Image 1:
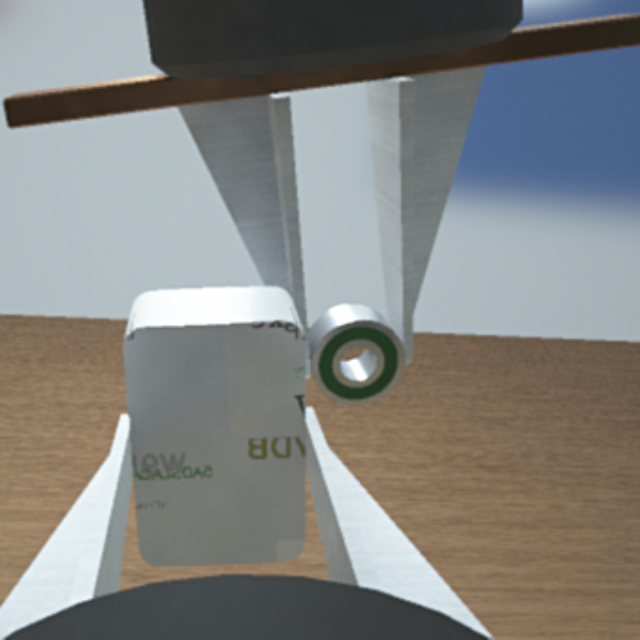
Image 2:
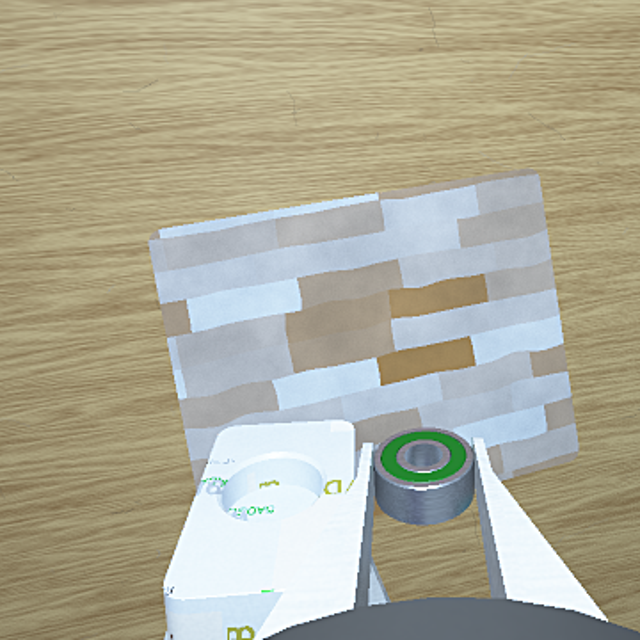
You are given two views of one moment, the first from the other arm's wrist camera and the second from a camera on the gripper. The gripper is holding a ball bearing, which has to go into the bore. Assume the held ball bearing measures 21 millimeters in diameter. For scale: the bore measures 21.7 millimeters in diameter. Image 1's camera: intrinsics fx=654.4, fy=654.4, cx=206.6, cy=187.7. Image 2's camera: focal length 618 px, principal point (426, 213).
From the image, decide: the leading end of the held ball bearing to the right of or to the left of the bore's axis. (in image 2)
right
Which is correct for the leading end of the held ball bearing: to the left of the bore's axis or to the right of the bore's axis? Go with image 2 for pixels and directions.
right
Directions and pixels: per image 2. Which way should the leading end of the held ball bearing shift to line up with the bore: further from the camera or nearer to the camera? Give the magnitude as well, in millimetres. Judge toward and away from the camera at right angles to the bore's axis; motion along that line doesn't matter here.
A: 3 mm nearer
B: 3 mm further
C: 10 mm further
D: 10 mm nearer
C
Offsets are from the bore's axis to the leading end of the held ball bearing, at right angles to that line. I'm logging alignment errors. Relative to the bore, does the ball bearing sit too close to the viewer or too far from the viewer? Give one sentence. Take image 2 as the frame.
It sits too close to the viewer.
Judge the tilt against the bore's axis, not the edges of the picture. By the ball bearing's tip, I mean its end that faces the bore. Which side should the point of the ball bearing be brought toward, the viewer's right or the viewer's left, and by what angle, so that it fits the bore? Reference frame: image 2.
The viewer's left, 3°
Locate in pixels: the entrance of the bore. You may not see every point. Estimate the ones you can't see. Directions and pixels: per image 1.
(212, 413)
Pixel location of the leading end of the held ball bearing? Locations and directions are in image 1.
(358, 363)
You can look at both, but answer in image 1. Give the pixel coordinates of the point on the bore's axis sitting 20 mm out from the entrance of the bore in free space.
(210, 366)
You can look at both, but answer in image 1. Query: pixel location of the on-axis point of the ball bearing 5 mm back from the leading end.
(352, 352)
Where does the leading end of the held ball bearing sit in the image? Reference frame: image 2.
(424, 489)
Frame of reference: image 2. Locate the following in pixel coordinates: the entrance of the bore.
(272, 484)
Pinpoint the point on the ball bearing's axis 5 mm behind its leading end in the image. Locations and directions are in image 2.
(424, 468)
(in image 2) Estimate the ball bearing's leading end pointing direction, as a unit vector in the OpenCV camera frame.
[0.03, 0.97, 0.22]
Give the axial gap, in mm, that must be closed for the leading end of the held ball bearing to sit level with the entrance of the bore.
3 mm
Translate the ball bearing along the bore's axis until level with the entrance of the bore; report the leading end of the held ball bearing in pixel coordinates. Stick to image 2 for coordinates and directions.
(424, 501)
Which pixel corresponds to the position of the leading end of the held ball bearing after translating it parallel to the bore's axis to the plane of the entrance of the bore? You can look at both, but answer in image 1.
(361, 370)
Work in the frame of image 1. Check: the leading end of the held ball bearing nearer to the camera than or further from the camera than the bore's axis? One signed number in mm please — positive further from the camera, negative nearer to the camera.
-2
